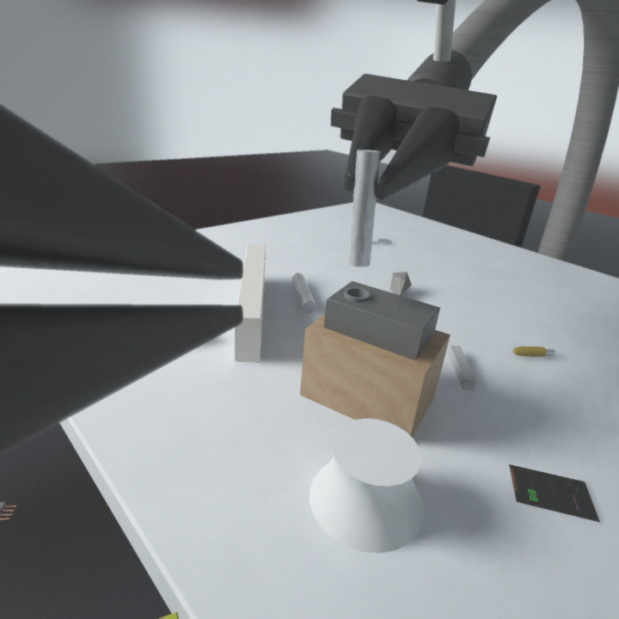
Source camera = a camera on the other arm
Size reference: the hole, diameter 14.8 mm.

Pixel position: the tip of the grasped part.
(359, 263)
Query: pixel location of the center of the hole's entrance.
(357, 292)
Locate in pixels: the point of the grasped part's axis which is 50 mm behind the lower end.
(365, 187)
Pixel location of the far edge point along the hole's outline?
(357, 288)
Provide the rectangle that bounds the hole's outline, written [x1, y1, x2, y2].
[346, 288, 367, 297]
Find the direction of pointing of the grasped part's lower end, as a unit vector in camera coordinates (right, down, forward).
[-0.03, 0.92, 0.40]
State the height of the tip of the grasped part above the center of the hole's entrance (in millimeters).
23.6 mm
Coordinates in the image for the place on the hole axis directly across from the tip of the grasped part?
(361, 261)
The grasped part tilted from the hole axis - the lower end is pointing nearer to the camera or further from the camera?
Nearer
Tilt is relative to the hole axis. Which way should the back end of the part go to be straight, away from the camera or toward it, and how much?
Toward the camera, 4 degrees.
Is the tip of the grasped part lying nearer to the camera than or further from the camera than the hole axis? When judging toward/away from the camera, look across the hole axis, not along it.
Nearer
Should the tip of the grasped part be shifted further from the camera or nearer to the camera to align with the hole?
Further
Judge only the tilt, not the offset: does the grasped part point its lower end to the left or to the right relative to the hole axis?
Right
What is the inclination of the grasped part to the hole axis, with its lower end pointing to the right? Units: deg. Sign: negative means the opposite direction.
3
